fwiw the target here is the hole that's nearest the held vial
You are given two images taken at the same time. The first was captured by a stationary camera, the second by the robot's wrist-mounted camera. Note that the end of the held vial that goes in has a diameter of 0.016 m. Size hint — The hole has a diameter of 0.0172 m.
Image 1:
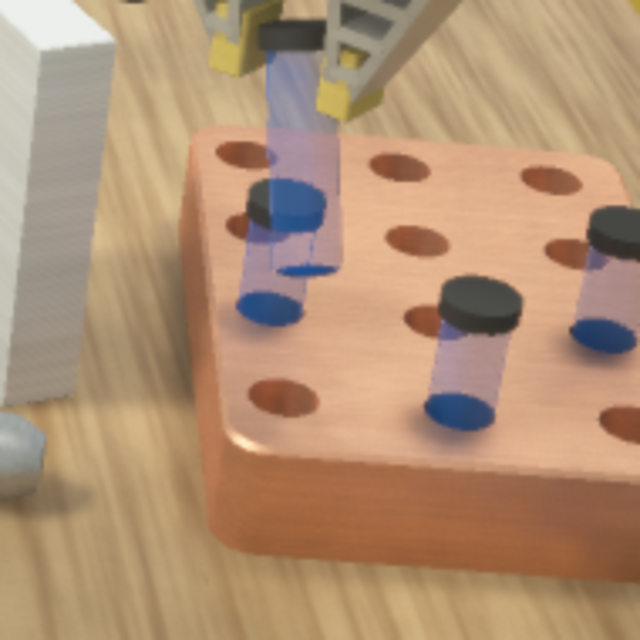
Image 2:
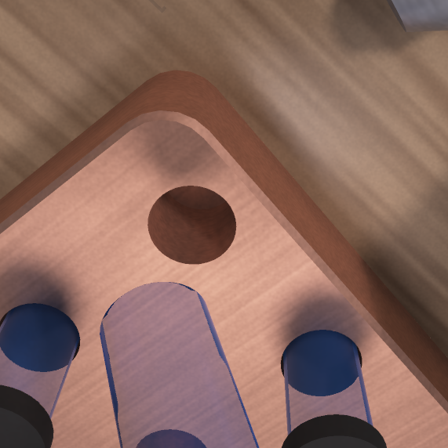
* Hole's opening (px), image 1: (283, 397)
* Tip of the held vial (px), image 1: (307, 271)
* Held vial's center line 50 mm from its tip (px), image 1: (301, 51)
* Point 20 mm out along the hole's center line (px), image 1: (295, 324)
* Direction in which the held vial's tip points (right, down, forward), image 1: [0.04, 0.97, 0.22]
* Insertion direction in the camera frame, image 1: [-0.10, 0.86, 0.50]
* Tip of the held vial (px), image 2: (153, 320)
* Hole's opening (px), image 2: (192, 225)
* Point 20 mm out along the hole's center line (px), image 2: (182, 280)
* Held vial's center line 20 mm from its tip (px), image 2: (183, 427)
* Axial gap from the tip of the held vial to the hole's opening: 36.4 mm
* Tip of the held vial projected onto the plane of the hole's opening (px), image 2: (177, 211)
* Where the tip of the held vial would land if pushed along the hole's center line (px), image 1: (285, 407)
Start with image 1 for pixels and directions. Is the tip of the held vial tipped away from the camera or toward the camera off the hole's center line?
Toward
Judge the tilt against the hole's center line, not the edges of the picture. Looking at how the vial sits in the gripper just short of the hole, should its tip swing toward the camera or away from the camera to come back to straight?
Its tip should swing 16.3° away from the camera.
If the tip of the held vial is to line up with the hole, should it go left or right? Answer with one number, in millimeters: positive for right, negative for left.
-0.8
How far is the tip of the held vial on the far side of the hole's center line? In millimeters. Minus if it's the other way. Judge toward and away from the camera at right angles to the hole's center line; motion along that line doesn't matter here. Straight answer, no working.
-4.1
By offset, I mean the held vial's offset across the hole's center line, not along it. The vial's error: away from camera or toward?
Toward the camera.
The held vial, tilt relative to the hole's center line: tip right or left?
Right
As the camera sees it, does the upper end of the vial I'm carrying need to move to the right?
Yes
